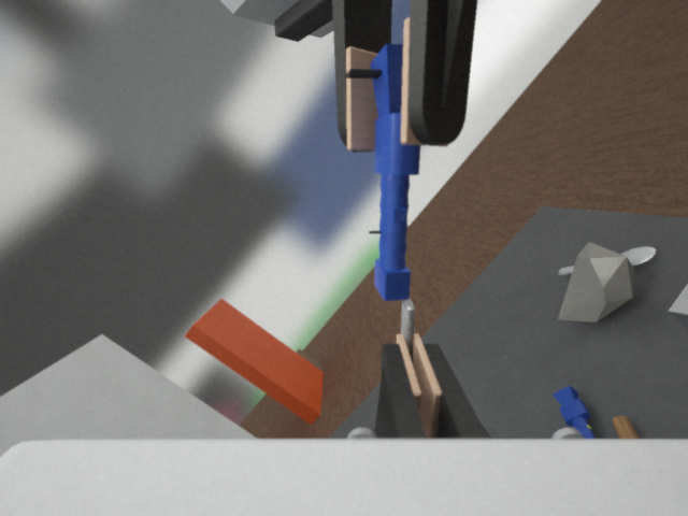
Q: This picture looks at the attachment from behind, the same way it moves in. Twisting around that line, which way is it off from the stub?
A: Counterclockwise.

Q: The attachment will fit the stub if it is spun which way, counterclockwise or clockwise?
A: clockwise

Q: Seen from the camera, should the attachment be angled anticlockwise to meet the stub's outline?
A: No

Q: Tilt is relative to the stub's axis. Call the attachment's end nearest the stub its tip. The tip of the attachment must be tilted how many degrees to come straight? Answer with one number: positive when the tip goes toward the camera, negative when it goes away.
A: +2.1°

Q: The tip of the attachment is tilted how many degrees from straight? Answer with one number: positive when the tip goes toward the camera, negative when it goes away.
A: -2.1°

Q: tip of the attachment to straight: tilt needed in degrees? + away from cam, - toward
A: -2.1°

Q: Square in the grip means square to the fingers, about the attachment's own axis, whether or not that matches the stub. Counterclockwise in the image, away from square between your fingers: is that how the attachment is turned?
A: No

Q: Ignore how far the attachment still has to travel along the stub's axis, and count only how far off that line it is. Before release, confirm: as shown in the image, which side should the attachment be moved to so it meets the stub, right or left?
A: Right

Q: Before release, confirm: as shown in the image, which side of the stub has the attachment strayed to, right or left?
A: Left

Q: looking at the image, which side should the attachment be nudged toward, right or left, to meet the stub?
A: right

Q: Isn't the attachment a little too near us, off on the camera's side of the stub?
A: No

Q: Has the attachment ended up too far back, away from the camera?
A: Yes

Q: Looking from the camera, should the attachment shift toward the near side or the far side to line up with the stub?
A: Near side
